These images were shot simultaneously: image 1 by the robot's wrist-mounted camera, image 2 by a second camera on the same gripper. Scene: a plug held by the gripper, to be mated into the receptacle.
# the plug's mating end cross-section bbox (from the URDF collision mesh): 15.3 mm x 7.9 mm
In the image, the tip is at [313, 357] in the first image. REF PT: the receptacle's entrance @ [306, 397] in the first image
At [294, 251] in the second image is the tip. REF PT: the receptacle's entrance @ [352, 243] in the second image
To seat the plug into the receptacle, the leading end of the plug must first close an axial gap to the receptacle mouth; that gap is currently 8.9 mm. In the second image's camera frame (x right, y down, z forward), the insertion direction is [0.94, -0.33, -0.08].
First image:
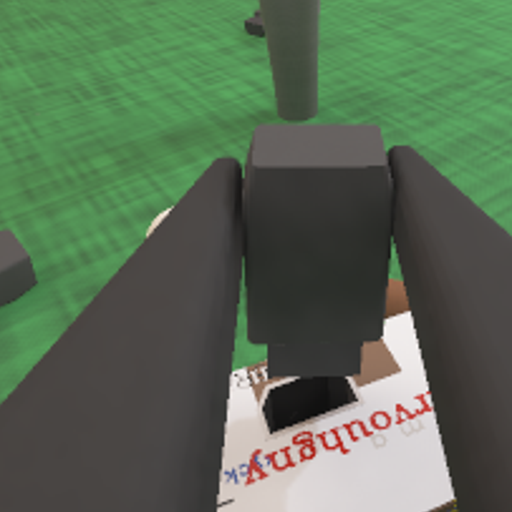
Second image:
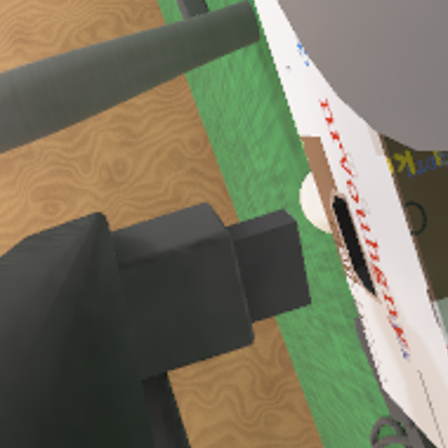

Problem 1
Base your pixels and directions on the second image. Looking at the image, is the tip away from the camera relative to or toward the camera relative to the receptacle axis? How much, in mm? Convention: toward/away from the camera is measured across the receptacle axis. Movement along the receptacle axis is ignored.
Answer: 0.7 mm toward
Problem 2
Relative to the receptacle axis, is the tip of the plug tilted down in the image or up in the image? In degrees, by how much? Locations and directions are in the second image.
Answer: 1° down
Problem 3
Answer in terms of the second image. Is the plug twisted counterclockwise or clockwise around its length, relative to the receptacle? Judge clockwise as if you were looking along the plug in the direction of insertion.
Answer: Clockwise
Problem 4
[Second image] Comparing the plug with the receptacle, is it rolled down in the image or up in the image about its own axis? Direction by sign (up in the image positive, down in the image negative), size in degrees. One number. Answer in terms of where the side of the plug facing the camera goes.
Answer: -18
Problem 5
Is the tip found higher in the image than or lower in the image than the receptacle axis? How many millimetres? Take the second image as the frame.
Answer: 1.6 mm higher
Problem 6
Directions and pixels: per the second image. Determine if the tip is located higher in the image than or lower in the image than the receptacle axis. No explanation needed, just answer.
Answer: Higher
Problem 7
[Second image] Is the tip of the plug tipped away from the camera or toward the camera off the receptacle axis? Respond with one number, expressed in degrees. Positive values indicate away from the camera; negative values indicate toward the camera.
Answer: 6
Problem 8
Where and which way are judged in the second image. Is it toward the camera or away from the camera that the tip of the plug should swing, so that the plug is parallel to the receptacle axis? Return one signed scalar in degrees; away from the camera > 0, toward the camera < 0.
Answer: -6
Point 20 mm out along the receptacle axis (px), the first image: [299, 310]
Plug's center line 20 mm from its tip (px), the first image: [315, 270]
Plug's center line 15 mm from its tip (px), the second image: [204, 280]
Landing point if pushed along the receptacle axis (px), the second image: [349, 233]
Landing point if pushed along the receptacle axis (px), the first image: [316, 394]
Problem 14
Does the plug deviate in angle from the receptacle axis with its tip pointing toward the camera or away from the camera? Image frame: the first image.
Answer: Away
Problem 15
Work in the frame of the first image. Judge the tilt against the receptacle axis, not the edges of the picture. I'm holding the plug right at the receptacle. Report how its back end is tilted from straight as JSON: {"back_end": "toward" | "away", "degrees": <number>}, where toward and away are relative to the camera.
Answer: {"back_end": "toward", "degrees": 4}
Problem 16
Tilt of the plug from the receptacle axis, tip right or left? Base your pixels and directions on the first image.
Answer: Left
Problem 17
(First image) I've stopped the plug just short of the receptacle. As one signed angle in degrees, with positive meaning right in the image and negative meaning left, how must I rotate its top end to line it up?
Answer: -4°
